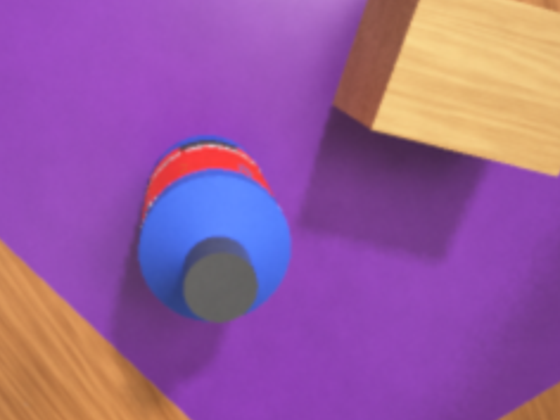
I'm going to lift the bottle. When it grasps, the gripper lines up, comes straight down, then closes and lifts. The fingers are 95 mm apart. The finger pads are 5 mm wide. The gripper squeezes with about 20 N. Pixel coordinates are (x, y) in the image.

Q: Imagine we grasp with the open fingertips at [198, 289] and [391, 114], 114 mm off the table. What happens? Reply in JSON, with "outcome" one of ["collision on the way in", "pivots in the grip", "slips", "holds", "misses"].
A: {"outcome": "collision on the way in"}
